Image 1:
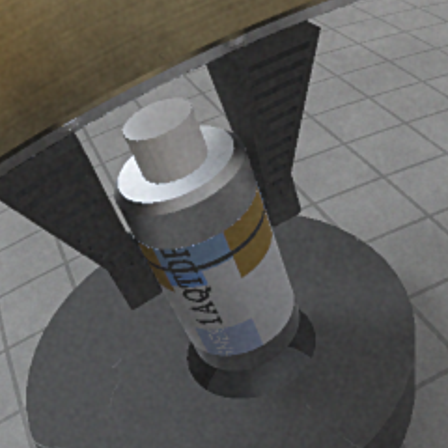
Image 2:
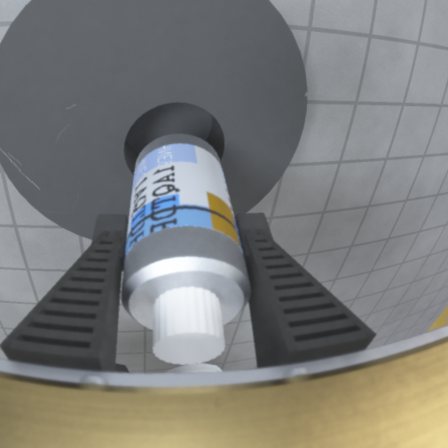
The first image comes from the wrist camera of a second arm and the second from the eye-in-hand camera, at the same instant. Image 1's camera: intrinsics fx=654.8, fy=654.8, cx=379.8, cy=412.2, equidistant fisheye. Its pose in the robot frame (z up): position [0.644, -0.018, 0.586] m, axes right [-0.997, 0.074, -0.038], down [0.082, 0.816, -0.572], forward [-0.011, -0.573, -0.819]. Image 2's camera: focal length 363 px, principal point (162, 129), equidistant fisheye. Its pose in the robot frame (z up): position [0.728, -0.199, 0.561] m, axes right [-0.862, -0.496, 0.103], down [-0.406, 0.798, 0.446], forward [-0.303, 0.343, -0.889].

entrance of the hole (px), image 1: (250, 345)
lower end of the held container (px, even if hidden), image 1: (247, 329)
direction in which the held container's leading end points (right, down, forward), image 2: [0.00, -0.45, 0.89]
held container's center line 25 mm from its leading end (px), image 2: (180, 212)
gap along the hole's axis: 0.0095 m
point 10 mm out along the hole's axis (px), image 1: (243, 322)
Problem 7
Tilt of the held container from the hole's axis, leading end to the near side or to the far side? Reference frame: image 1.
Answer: far side
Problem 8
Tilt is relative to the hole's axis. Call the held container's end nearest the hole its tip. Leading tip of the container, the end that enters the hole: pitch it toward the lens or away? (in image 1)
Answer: Toward the lens
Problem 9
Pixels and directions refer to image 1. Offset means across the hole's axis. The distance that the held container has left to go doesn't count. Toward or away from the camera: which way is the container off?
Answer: Toward the camera
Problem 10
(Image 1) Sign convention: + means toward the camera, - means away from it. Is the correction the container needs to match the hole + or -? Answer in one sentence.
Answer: The correction is -.
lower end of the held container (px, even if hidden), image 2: (177, 168)
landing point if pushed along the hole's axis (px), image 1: (253, 351)
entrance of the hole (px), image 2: (175, 149)
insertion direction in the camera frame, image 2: [-0.10, -0.45, 0.89]
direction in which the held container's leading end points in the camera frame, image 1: [0.12, 0.52, 0.85]
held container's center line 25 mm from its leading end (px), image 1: (221, 269)
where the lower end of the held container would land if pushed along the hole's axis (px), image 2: (174, 155)
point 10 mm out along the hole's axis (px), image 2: (178, 163)
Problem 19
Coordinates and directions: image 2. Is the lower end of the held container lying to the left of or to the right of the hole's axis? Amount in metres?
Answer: 0.0008 m left
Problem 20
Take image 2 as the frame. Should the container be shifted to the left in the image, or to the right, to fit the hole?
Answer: It should be shifted to the right.
